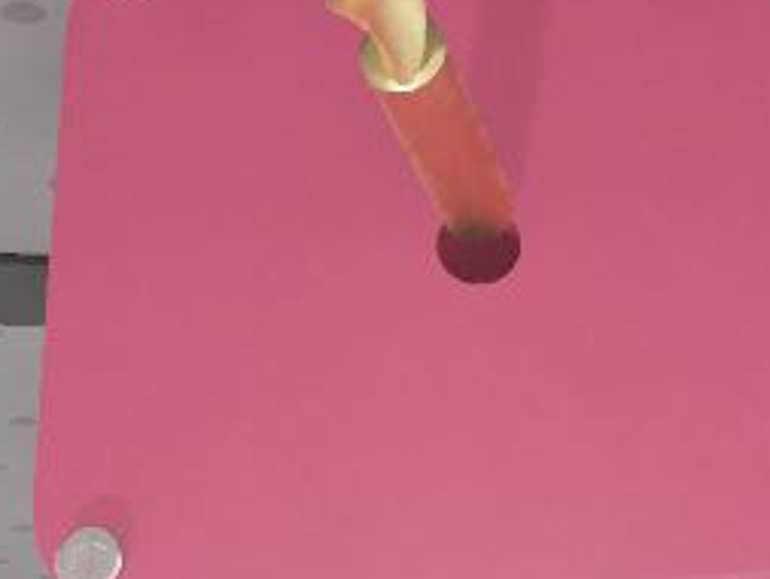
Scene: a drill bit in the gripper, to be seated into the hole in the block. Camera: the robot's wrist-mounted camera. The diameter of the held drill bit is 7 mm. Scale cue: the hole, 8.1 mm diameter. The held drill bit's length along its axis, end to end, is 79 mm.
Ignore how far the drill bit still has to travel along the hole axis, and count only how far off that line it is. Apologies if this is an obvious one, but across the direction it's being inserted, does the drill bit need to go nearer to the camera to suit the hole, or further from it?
nearer
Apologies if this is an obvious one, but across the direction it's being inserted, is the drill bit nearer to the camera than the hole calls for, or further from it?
further
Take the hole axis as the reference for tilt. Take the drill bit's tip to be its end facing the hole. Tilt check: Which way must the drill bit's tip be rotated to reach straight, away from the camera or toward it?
The tip must be rotated 3° toward the camera.
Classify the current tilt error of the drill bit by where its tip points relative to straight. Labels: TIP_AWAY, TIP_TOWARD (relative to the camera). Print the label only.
TIP_AWAY
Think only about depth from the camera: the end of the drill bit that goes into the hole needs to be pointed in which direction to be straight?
Toward the camera
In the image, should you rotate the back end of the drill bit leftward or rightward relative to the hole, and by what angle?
Rightward, 10°
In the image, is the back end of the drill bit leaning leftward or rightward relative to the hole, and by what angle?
Leftward, 10°
